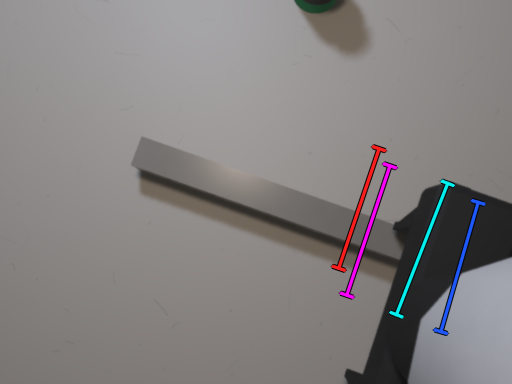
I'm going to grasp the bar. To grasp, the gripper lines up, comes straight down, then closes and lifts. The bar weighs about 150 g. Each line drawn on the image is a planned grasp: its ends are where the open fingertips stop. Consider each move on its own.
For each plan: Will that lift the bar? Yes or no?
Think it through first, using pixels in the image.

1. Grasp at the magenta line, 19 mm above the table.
Open fingertips: (346, 295) and (390, 165)
Way in: clear.
The fingers overlap it by 8 mm from their tips.
Width at the pads: 22 mm
Once gripped, the pads press on it head-on.
Weight: about 150 g
Center of mass: (301, 210), 52 mm horizontally from the middle of where it's gripped
The pads can hold that.
Answer: Yes

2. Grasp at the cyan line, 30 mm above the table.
Open fingertips: (396, 314) and (447, 183)
Way in: clear.
Between the pads: nothing. They close 4 mm short of it.
Answer: No
